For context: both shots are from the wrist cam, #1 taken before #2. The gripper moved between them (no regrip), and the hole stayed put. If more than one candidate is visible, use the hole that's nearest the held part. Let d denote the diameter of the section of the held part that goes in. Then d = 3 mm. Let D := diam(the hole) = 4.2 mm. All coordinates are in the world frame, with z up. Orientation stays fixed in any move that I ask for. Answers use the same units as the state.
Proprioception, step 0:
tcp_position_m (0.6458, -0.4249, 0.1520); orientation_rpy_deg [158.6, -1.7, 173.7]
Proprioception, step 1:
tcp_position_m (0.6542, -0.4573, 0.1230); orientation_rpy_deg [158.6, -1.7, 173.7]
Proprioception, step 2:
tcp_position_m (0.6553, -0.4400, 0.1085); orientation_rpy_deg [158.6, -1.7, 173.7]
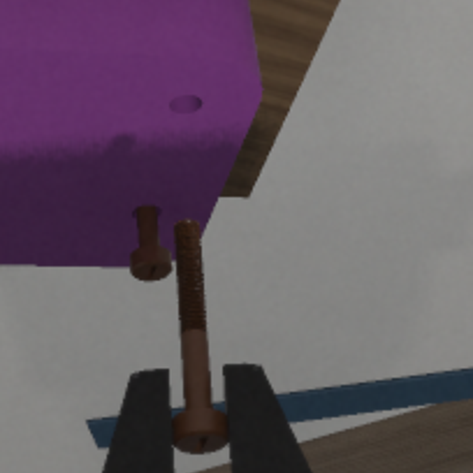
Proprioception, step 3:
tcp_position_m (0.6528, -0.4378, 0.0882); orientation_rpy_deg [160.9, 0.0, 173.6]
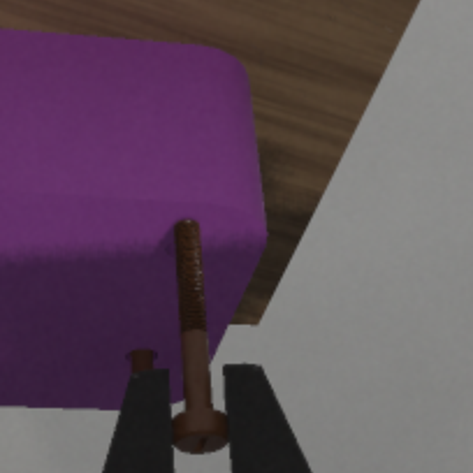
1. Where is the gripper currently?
(0.6528, -0.4378, 0.0882)

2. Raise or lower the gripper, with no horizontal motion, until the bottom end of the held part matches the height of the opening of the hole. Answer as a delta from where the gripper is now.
(0.0000, 0.0000, -0.0002)

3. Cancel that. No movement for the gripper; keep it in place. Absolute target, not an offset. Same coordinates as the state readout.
(0.6528, -0.4378, 0.0882)
